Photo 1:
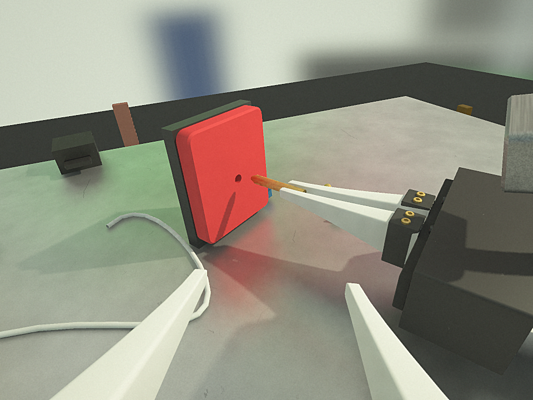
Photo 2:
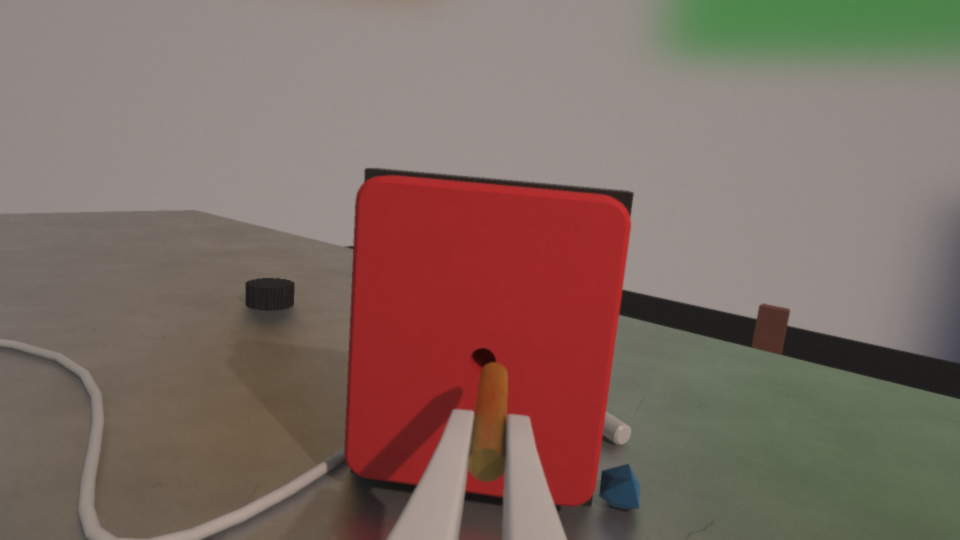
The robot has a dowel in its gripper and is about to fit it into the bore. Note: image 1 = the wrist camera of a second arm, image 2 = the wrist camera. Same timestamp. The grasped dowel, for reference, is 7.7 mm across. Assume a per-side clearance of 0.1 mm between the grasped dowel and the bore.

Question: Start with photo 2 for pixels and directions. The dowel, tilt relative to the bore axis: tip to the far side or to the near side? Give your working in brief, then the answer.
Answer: Tip at [494, 368]
30 mm back along its center line: [490, 419]
If it were straight, that would be at [483, 413]
The difference has a component of 3.8 px to the far side
At about 3.98 px/mm, that's 3.8 / 3.98 = 1.0 mm
Its rear end leans asin(1.0 / 30) = 2° that way, so its tip points to the near side
=> Near side
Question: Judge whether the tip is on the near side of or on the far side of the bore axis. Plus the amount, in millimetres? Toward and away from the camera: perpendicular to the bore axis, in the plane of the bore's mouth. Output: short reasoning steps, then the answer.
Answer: Photo 2: tip at [494, 368], bore at [482, 360]
Photo 1: tip at [252, 177], bore at [238, 178]
Let g be the gap along the axis, d the offset away from photo 2's camera, and s the offset to the right in photo 2
s ≈ 3.9 mm
In photo 2 it looks 1.2 mm out along the axis: 0.34 g + 0.94 d - 0.03 s = 1.2
In photo 1 it looks 10.6 mm out along the axis: 0.77 g + 0.29 d + 0.58 s = 10.6
Solving: g = 11.9 mm, d = -2.9 mm
=> 2.9 mm to the near side
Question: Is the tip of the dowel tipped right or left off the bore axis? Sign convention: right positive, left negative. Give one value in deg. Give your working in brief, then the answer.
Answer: Tip at [494, 368]
30 mm back along its center line: [490, 419]
If it were straight, that would be at [483, 413]
The difference has a component of 8.2 px right
At about 4.28 px/mm, that's 8.2 / 4.28 = 1.9 mm
Its rear end leans asin(1.9 / 30) = 4° that way, so its tip points left
=> -4
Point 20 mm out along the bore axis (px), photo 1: [256, 184]
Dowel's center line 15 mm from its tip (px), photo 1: [266, 182]
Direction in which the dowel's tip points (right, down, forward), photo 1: [-0.82, -0.28, 0.50]
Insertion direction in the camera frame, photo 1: [-0.79, -0.27, 0.56]
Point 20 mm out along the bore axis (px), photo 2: [475, 384]
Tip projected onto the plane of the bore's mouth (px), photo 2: [497, 355]
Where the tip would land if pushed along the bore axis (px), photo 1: [241, 174]
